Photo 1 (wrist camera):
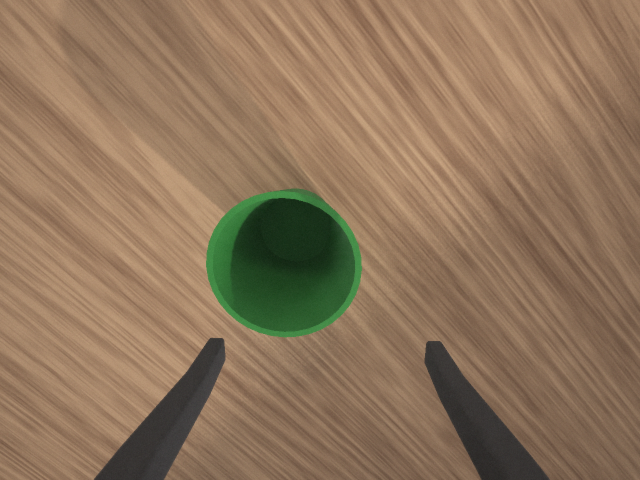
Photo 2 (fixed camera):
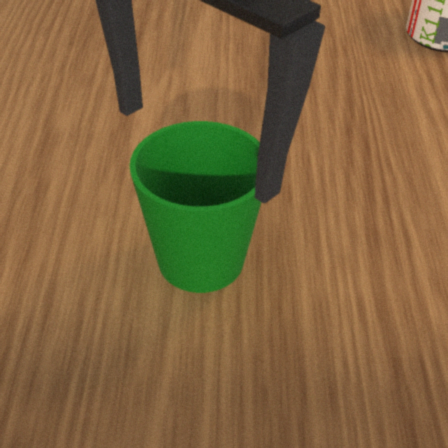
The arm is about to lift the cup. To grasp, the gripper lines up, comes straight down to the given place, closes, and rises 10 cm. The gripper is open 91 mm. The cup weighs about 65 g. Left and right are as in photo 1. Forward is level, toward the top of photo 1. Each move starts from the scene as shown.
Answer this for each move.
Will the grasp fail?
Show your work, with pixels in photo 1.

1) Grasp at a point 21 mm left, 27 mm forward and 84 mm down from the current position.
Open fingertips: [222, 239] and [363, 240]
Their height above the table: 37 mm
Way in: clear.
The fingers overlap it by 47 mm from their tips.
Width at the pads: 76 mm
Once gripped, the pads press on it about 5° from head-on.
Weight: about 65 g
Center of mass: [291, 243], 1 mm horizontally from the middle of where it's gripped
The pads can hold that.
Answer: No.

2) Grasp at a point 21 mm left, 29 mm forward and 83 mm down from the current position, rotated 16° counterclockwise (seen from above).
Open fingertips: [225, 255] and [361, 220]
Their height above the table: 38 mm
Way in: clear.
The fingers overlap it by 46 mm from their tips.
Width at the pads: 77 mm
Once gripped, the pads press on it about 5° from head-on.
Weight: about 65 g
Center of mass: [291, 243], 3 mm horizontally from the middle of where it's gripped
The pads can hold that.
Answer: No.

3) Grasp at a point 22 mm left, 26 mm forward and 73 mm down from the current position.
Open fingertips: [216, 245] and [363, 247]
Their height above the table: 48 mm
Way in: clear.
The fingers overlap it by 37 mm from their tips.
Width at the pads: 78 mm
Once gripped, the pads press on it about 5° from head-on.
Weight: about 65 g
Center of mass: [291, 243], 1 mm horizontally from the middle of where it's gripped
The pads can hold that.
Answer: No.
